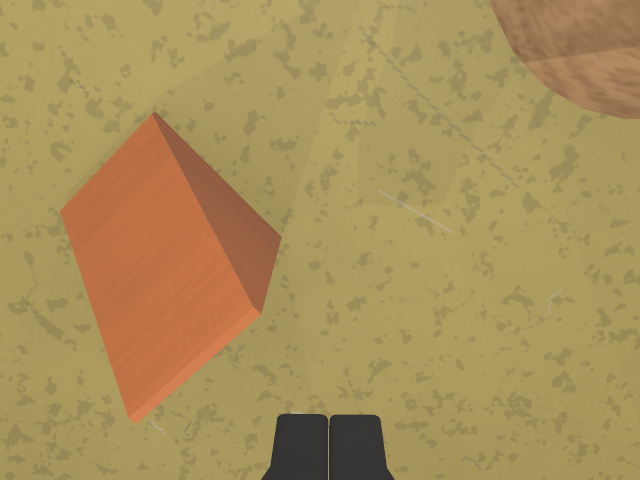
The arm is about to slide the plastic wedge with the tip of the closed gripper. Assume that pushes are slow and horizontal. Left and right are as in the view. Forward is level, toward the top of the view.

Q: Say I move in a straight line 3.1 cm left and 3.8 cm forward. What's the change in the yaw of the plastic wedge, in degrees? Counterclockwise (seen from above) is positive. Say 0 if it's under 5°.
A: 35
